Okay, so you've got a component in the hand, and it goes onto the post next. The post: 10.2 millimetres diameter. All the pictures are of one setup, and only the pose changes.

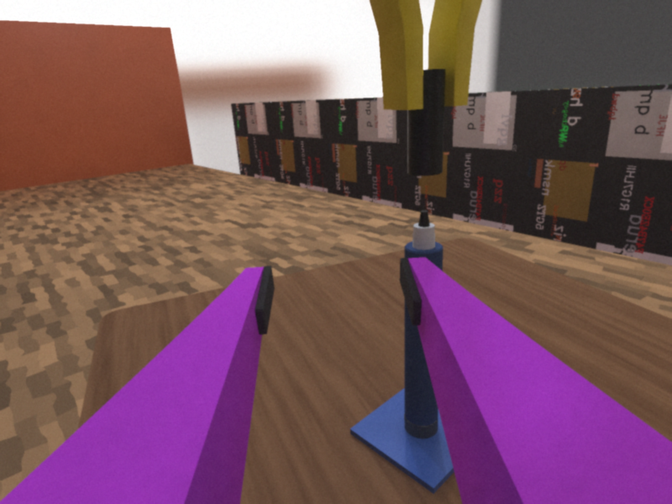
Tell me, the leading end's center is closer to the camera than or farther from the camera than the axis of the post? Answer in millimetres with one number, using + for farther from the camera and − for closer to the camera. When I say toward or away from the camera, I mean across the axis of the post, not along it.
0.0
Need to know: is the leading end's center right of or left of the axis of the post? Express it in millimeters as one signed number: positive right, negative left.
0.0
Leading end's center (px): (424, 172)
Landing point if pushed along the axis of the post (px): (424, 211)

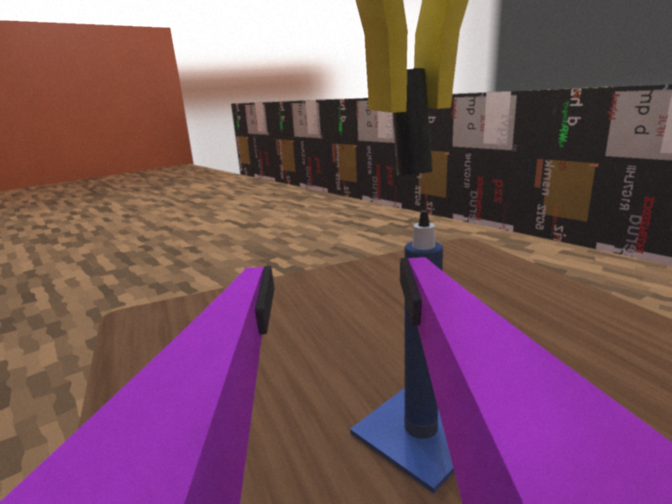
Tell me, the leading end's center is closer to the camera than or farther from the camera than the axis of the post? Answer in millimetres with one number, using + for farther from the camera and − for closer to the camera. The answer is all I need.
-2.5
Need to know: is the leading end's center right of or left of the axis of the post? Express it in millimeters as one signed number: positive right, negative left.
-4.0
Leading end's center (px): (415, 173)
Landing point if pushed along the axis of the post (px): (414, 212)

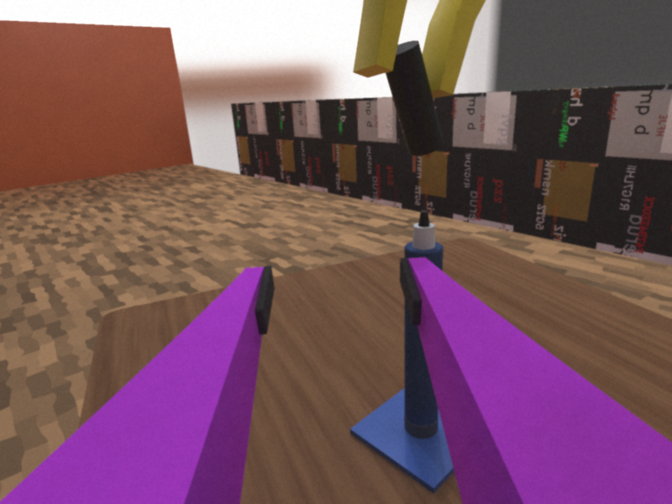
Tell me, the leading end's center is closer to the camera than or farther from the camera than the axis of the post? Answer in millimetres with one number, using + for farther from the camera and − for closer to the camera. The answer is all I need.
-0.2
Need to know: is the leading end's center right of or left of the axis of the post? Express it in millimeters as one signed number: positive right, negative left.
0.3
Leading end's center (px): (425, 147)
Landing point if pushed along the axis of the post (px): (424, 211)

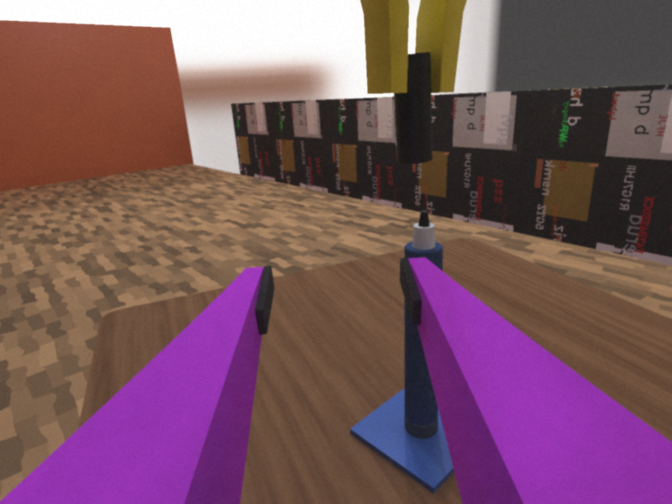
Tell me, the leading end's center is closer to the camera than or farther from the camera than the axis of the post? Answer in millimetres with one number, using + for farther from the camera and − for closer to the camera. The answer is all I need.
-3.3
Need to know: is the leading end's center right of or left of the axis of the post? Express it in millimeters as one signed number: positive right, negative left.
-4.3
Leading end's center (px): (414, 160)
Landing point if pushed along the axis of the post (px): (414, 213)

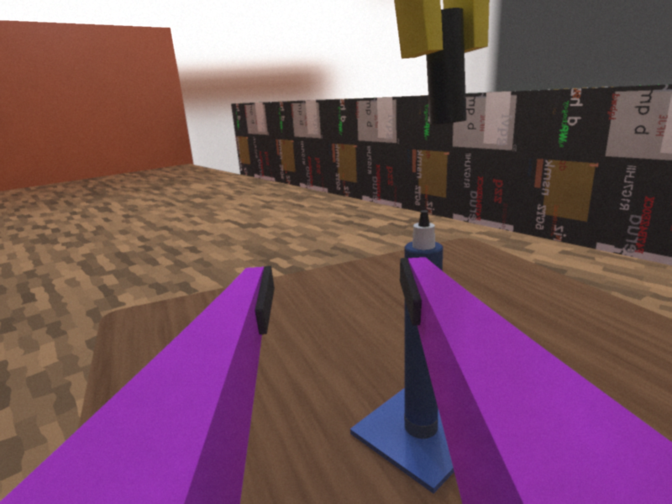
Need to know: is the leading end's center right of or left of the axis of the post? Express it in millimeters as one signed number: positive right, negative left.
8.8
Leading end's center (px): (447, 122)
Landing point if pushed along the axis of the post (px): (445, 210)

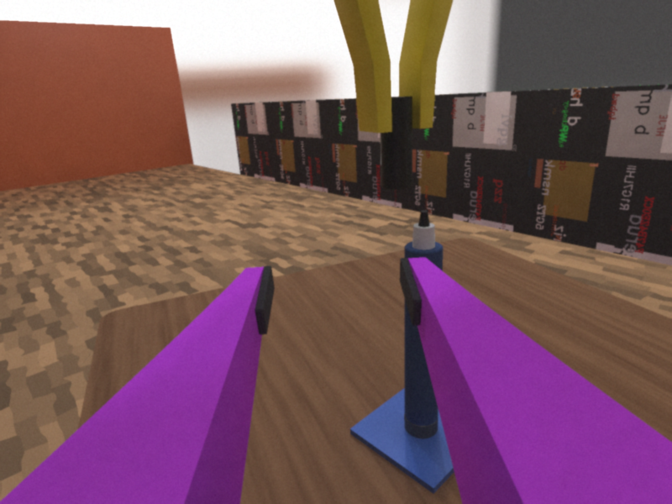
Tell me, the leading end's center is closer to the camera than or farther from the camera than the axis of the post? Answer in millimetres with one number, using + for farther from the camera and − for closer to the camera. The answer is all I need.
19.1
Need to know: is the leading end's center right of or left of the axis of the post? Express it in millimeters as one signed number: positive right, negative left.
-12.5
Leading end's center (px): (396, 186)
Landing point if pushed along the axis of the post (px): (396, 201)

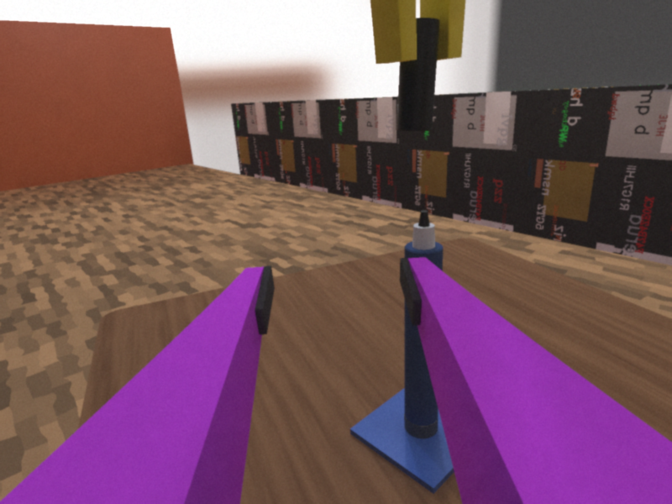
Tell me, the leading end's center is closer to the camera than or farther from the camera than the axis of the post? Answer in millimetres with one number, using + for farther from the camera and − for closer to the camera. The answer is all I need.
0.4
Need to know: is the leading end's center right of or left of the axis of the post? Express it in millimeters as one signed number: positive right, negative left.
-4.5
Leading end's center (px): (414, 130)
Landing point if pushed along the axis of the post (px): (413, 211)

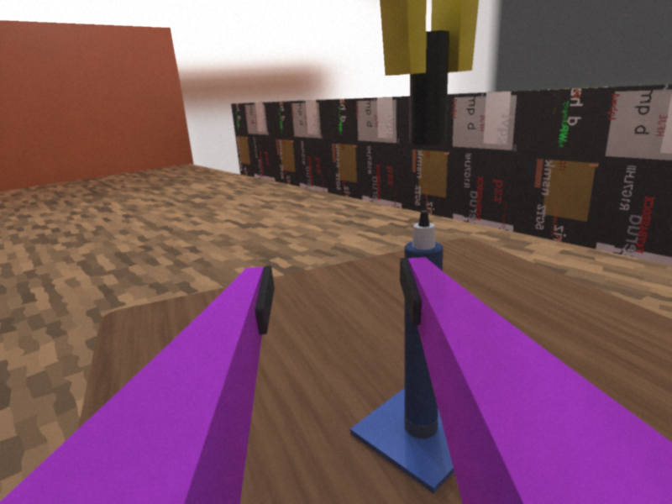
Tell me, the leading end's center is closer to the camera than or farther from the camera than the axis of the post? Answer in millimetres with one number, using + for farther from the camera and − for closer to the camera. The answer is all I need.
-2.9
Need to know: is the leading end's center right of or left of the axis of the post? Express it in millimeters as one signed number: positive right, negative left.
0.9
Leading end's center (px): (427, 143)
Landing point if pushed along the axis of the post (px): (426, 213)
